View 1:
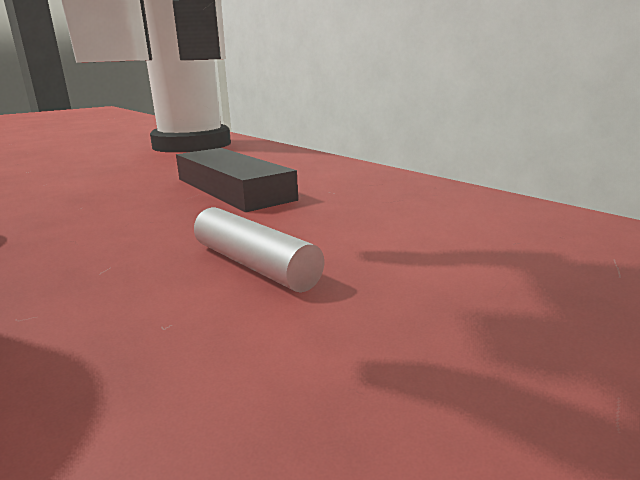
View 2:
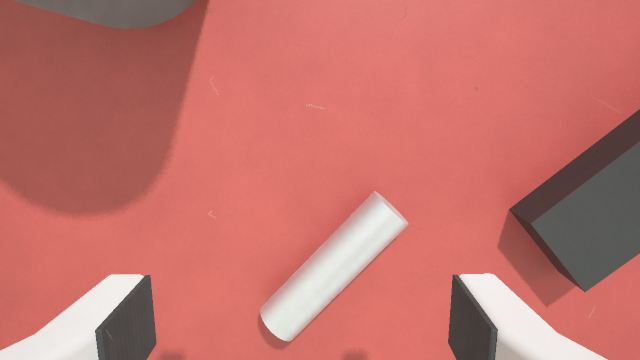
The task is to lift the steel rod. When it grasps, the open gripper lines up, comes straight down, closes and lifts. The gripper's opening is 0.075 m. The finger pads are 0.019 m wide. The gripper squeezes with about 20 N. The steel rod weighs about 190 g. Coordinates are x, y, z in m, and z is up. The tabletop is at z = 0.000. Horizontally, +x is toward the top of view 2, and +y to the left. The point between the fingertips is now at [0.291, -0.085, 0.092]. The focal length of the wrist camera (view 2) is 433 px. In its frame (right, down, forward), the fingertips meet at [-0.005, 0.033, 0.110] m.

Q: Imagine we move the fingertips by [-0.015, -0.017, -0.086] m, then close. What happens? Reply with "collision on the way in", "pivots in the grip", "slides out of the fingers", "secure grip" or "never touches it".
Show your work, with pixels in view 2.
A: Open fingertips: [263, 243] and [428, 243]
Their height above the table: 0.006 m
Way in: clear.
The fingers overlap it by 0.015 m from their tips.
Width at the pads: 0.042 m
Once gripped, the pads press on it head-on.
Weight: about 190 g
Center of mass: [332, 266], 0.013 m horizontally from the middle of where it's gripped
The pads can hold that.
Answer: secure grip

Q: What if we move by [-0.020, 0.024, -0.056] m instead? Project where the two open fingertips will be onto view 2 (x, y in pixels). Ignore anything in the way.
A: [150, 284] and [343, 283]

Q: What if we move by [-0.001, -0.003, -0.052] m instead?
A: [213, 241] and [415, 241]

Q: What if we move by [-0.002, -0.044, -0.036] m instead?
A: [325, 260] and [547, 260]
